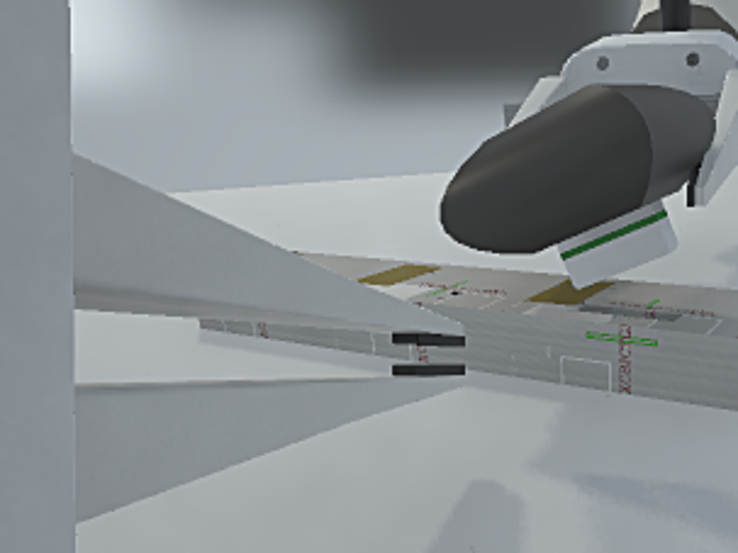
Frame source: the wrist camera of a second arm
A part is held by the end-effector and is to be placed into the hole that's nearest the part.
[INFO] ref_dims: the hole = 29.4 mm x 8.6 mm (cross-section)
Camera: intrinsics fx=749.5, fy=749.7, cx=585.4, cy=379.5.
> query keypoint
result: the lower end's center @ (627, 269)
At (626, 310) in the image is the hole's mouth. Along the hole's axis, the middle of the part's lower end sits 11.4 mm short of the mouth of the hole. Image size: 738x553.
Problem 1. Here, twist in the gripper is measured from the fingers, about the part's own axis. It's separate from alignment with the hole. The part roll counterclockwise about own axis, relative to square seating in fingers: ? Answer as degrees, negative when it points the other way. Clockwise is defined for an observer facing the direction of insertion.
-10

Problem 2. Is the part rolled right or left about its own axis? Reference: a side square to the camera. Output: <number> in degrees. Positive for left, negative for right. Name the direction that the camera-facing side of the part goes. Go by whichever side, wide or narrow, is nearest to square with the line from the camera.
23

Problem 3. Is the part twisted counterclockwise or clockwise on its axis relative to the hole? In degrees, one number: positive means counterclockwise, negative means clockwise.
2

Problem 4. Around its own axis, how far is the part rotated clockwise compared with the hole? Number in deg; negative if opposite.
-2

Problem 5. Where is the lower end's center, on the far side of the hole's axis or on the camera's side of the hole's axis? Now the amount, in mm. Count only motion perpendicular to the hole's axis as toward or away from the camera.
Unclear from this view: somewhere between 3.0 mm to the camera's side and 8.0 mm to the far side. A closer look or another angle would help.

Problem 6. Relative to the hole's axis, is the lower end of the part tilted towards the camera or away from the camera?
Towards

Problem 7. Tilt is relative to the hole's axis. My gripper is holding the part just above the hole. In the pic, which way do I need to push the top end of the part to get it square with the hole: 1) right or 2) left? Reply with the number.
1
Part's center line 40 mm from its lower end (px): (567, 124)
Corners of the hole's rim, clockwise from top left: (571, 309), (584, 302), (683, 312), (672, 320)
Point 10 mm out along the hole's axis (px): (626, 274)
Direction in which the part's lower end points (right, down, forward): [0.39, 0.90, 0.18]
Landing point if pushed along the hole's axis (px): (627, 310)
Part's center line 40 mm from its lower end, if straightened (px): (626, 110)
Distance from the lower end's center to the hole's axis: 0.1 mm
